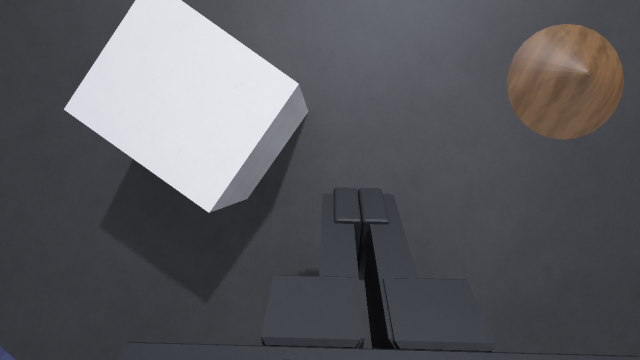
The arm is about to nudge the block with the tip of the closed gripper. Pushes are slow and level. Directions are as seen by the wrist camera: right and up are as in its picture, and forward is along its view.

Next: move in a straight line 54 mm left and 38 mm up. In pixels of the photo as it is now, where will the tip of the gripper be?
(205, 112)

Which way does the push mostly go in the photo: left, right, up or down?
left

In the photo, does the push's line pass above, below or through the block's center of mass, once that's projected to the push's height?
Through it

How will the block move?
It slides along with almost no turn.
